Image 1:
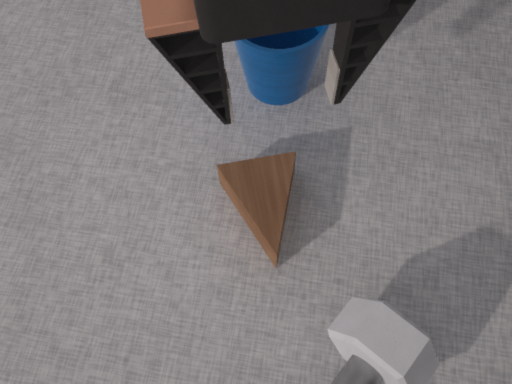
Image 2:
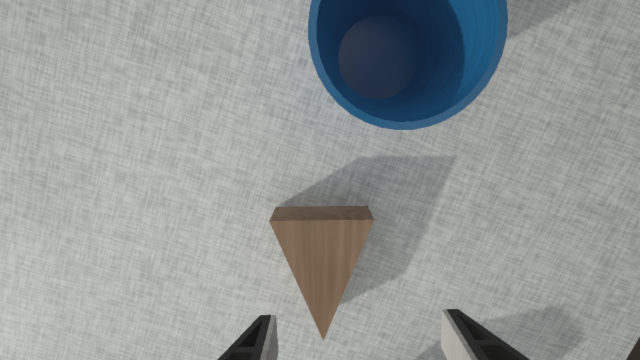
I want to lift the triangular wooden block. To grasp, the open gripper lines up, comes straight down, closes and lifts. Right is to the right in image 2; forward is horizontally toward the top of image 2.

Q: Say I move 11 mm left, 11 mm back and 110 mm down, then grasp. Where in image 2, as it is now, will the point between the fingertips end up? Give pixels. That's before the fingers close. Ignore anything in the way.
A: (325, 246)

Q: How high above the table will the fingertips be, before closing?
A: 8 mm

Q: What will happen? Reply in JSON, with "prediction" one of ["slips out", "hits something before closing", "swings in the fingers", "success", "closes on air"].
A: {"prediction": "success"}
